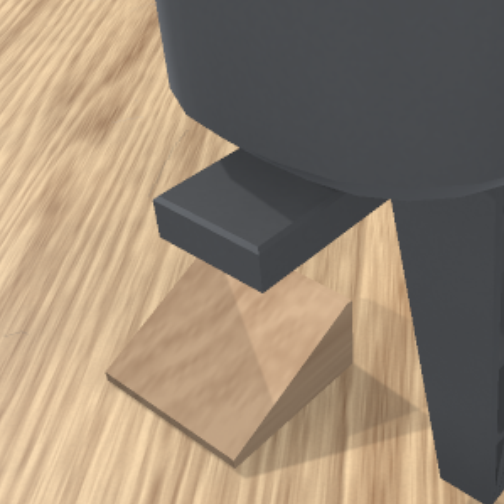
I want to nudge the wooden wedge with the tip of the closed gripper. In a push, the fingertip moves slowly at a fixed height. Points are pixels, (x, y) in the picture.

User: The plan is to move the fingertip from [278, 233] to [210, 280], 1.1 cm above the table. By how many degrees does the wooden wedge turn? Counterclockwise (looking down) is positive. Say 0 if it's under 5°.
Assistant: 19
